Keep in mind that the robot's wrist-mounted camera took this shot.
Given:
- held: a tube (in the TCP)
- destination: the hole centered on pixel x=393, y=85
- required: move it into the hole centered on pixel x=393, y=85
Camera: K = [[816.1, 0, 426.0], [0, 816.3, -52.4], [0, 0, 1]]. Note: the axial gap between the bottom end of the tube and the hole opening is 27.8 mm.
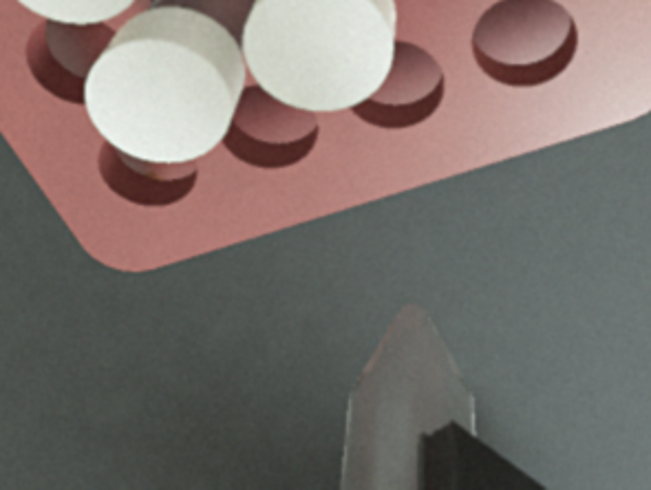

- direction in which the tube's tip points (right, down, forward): [0.00, -0.39, 0.92]
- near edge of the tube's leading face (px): (413, 303)
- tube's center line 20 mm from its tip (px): (410, 452)
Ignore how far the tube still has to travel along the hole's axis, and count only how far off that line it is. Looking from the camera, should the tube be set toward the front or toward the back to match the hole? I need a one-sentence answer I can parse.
It should be set toward the front.
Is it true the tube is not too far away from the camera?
No
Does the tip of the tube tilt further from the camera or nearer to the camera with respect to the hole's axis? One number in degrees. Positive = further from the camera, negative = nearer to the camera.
0
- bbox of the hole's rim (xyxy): [340, 40, 445, 129]
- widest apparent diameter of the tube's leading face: 28 px
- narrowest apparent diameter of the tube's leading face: 20 px
